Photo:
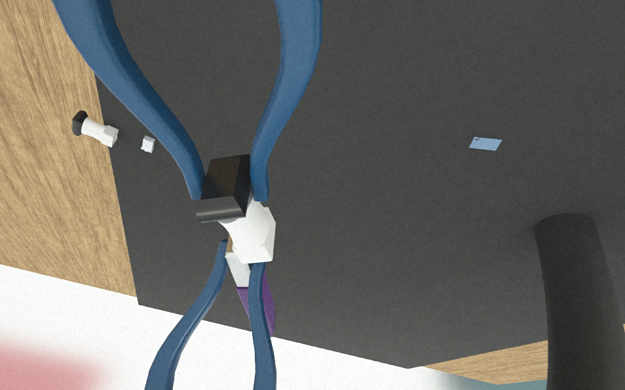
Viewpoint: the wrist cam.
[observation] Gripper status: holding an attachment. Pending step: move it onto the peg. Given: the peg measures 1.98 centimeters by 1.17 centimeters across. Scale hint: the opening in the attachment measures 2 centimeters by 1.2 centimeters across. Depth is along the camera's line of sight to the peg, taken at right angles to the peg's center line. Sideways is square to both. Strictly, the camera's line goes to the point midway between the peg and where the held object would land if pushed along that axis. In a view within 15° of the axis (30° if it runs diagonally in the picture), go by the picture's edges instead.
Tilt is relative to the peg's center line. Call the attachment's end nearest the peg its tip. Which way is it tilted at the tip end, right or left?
right
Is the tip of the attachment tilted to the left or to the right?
The tip is tilted to the right.
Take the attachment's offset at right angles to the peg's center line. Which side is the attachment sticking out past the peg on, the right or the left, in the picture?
right
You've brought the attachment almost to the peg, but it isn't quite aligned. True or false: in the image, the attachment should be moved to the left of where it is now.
True
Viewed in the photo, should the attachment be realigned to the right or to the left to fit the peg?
Left
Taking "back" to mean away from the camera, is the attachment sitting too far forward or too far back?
too far forward
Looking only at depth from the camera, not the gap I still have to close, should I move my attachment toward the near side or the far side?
Toward the far side.
